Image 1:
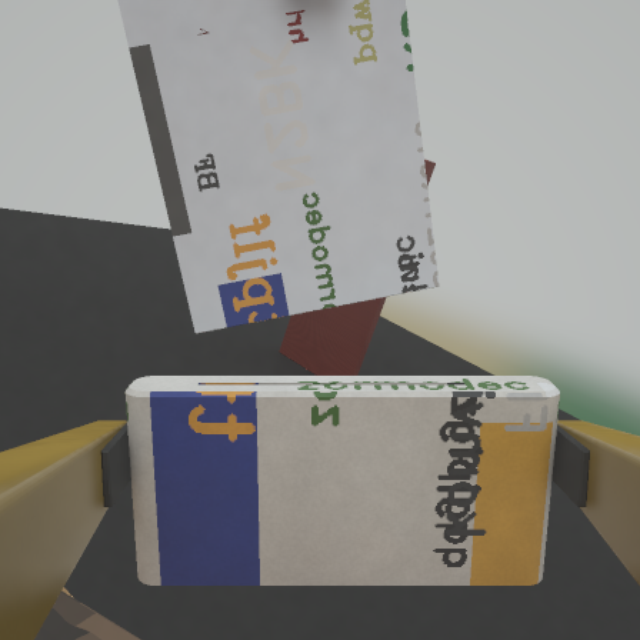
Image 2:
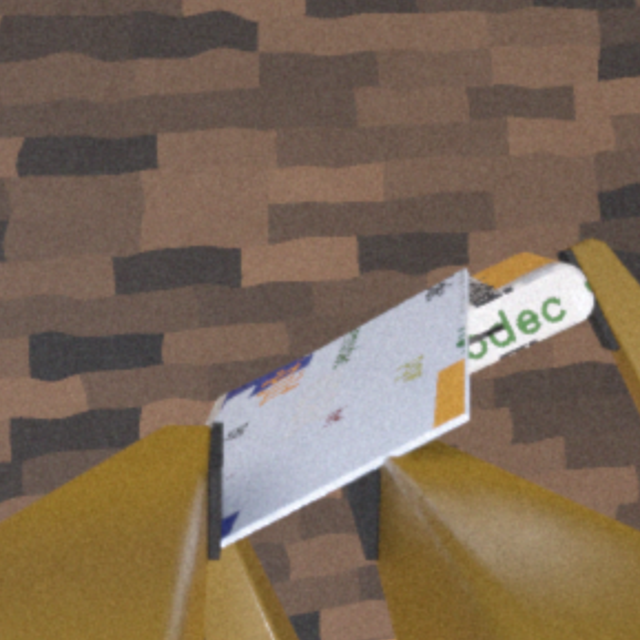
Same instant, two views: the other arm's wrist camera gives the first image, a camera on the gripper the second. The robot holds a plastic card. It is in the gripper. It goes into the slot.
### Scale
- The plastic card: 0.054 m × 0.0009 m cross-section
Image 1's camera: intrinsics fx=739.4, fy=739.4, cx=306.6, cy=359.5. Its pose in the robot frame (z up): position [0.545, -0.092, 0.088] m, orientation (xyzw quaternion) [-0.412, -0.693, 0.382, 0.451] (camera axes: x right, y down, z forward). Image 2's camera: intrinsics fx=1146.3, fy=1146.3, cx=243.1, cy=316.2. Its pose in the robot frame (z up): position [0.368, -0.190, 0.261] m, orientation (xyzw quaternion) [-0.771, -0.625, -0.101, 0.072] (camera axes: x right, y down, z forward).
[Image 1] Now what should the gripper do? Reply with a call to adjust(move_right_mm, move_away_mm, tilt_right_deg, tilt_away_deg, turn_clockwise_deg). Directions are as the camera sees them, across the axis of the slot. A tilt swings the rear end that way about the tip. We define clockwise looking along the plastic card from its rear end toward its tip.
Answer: adjust(3.0, -13.5, 10, 4, 5)
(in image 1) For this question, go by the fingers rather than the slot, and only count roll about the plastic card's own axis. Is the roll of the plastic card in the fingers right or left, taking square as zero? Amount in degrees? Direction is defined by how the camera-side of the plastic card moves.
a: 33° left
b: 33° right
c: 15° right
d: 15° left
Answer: b
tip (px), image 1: (317, 309)
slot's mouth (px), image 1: (331, 383)
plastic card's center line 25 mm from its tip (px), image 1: (297, 194)
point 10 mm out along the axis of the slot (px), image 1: (331, 336)
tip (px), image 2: (343, 338)
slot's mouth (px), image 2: (382, 383)
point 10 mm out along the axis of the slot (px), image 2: (385, 391)
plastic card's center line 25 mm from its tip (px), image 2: (329, 375)
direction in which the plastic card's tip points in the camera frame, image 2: [0.18, -0.24, 0.95]
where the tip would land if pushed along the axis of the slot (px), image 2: (342, 330)
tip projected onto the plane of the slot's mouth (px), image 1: (317, 365)
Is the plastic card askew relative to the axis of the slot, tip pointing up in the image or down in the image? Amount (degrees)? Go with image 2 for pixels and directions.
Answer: 8° up
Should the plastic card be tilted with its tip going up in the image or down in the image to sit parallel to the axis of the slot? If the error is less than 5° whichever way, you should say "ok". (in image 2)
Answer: down
